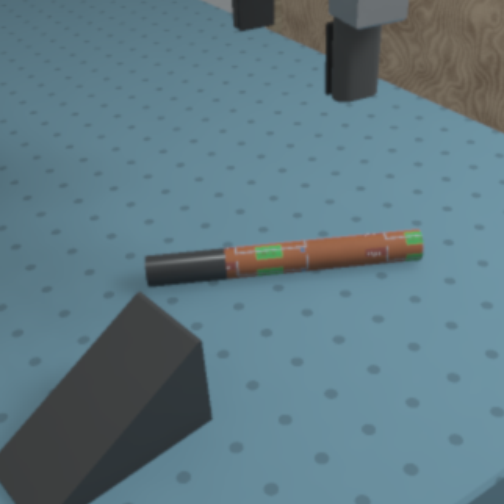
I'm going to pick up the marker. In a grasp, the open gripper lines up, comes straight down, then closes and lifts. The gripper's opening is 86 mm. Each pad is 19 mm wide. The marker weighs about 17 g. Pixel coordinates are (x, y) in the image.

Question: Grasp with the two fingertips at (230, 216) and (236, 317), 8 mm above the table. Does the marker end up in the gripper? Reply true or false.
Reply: true
